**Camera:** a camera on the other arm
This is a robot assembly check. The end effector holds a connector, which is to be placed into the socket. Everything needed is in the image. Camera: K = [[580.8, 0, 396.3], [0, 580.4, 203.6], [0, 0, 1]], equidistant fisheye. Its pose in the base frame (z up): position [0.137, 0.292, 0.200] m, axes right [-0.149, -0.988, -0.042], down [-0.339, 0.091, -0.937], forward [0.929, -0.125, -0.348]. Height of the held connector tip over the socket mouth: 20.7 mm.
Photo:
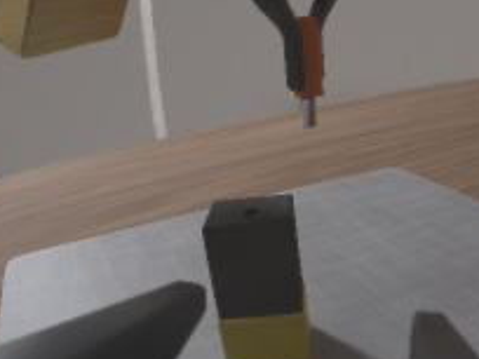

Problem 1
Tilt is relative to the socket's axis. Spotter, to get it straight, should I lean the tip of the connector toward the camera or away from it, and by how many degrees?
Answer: Away from the camera, 5°
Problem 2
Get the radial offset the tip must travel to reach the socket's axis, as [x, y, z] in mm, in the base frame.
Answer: [-24.1, 21.0, 0.0]
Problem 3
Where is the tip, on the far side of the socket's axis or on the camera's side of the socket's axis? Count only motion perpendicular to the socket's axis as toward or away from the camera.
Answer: Far side
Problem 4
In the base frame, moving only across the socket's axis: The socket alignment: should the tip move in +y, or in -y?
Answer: +y
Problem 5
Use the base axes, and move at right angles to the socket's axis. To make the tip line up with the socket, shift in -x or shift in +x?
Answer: -x
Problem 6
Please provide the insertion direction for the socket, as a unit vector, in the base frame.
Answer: [0.00, 0.00, -1.00]
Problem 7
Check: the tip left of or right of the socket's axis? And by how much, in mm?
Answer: Right, 23 mm
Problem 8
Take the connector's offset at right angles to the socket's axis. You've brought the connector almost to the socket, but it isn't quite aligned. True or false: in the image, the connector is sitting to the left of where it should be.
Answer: False
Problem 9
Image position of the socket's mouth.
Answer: [250, 212]
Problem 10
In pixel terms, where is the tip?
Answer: [308, 127]
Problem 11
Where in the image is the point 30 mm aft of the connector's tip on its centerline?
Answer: [305, 41]
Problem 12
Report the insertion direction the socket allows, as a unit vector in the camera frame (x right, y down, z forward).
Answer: [0.04, 0.94, 0.35]
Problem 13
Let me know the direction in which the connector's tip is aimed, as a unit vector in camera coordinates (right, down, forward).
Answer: [0.02, 0.97, 0.26]
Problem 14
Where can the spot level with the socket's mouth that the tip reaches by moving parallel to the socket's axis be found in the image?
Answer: [313, 183]
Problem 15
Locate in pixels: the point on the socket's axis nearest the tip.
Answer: [242, 150]
